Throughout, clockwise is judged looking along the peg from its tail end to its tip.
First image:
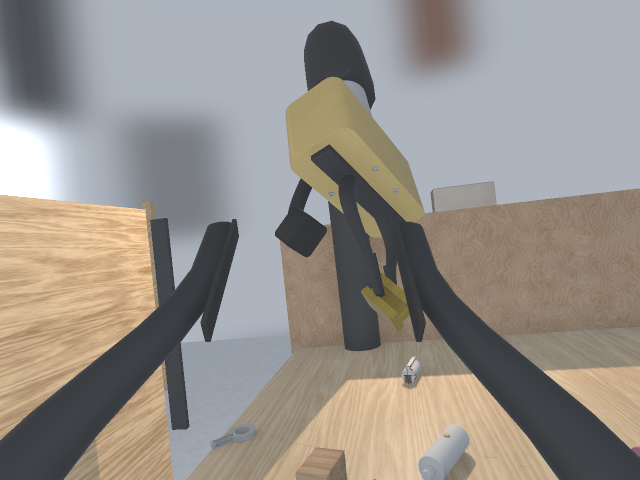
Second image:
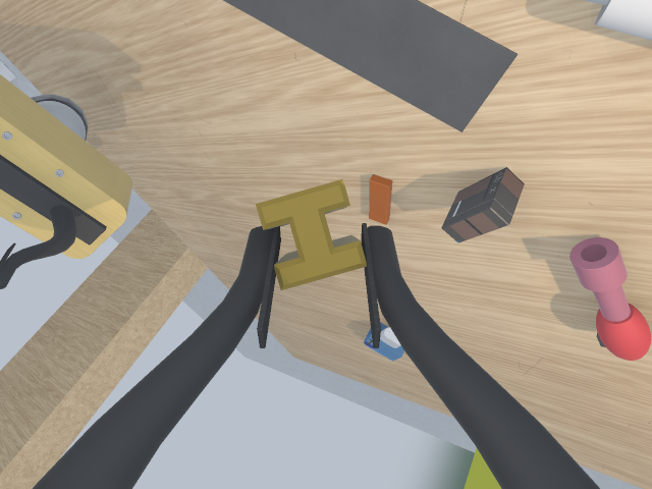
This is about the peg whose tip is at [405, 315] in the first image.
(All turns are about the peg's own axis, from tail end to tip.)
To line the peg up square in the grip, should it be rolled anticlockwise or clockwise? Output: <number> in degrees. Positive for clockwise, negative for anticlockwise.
16
